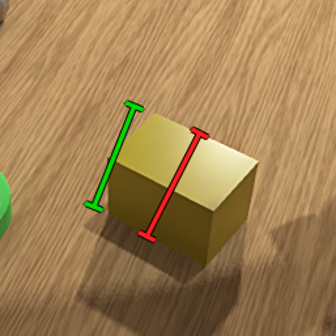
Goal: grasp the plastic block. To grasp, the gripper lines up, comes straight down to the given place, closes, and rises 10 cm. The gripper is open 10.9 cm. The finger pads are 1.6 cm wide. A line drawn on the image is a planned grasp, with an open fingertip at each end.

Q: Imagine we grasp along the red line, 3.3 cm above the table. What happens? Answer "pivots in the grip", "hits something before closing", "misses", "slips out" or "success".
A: success
